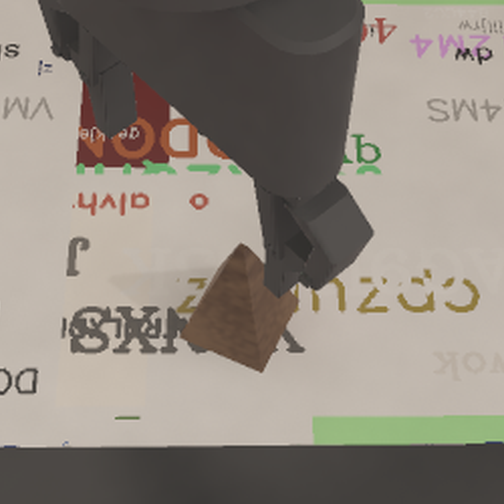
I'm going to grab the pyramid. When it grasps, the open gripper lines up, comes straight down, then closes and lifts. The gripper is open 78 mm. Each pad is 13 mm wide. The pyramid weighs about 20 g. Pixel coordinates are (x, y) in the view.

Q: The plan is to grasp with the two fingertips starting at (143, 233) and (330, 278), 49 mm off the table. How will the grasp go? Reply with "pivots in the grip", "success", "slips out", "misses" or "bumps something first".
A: success
